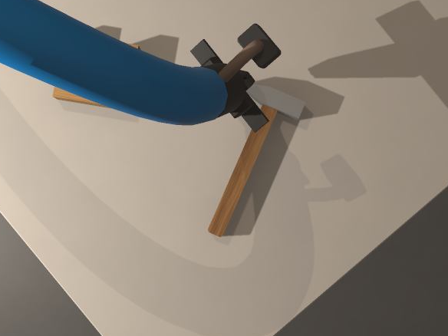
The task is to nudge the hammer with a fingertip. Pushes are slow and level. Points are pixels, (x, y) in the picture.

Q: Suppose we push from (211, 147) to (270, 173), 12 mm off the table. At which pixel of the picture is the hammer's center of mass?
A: (271, 108)

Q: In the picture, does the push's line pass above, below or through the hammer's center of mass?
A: Below it

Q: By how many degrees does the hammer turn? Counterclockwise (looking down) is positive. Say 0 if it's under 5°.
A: 33
